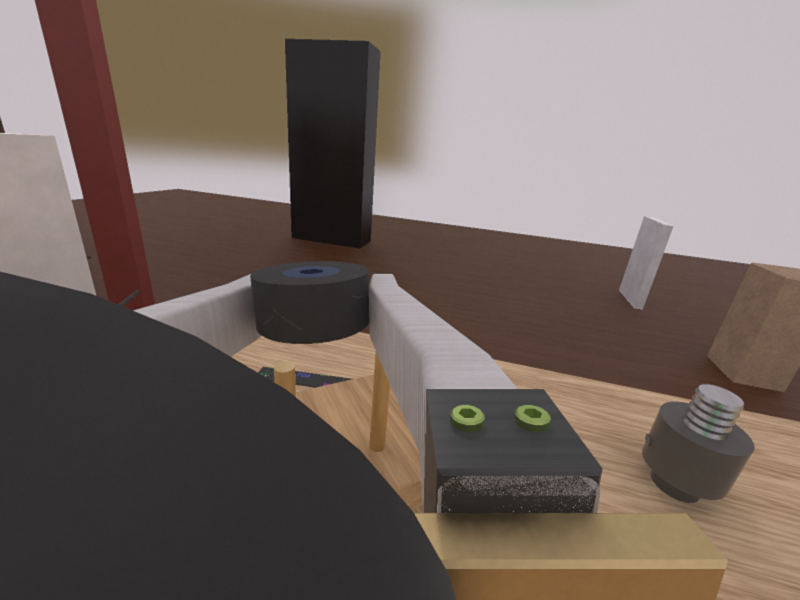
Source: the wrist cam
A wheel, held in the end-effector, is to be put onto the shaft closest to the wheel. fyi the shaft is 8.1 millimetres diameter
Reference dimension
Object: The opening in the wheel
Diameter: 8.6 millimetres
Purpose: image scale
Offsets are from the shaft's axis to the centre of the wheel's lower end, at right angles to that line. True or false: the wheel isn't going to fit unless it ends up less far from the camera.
False
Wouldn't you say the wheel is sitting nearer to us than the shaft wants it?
Yes
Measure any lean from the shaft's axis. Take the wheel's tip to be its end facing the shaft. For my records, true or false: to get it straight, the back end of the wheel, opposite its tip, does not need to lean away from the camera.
True
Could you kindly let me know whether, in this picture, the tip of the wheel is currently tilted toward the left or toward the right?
The tip is tilted toward the right.
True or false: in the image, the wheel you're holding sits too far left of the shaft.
False
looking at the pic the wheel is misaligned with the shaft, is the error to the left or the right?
to the right
